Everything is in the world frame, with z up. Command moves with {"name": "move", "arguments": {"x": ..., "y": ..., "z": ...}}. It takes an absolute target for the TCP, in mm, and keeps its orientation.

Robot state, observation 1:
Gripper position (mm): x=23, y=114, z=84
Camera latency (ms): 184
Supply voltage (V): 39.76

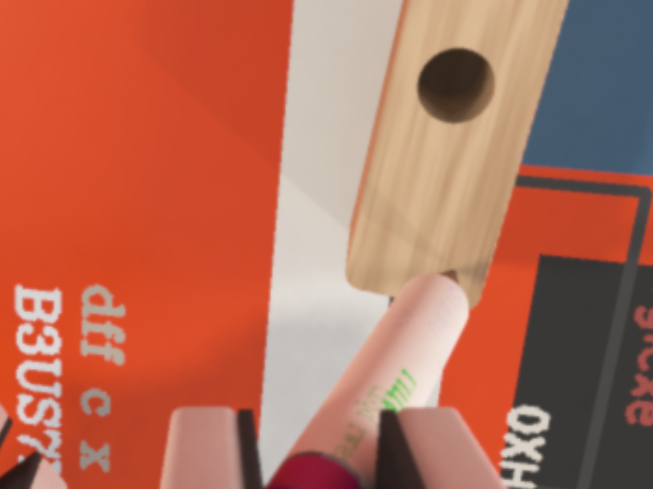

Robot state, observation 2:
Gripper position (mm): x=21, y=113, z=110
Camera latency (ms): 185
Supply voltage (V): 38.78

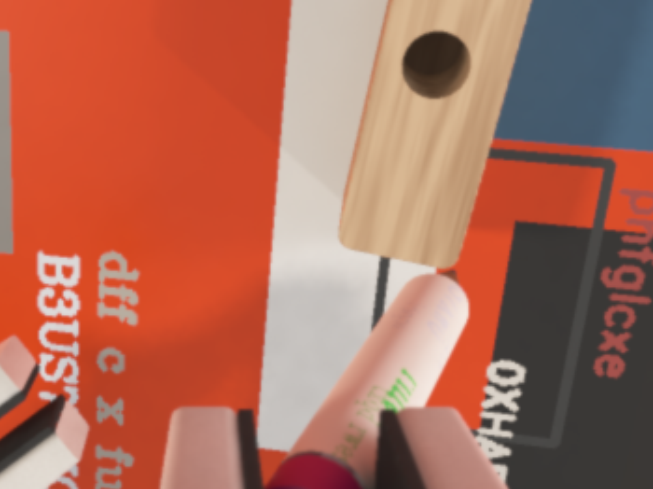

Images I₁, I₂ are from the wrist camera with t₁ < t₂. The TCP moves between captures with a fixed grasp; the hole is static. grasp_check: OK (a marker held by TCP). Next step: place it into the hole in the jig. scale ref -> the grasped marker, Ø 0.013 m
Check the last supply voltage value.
38.78 V
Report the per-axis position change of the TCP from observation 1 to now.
x=-2, y=-1, z=26
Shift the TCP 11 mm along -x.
{"name": "move", "arguments": {"x": 10, "y": 113, "z": 110}}
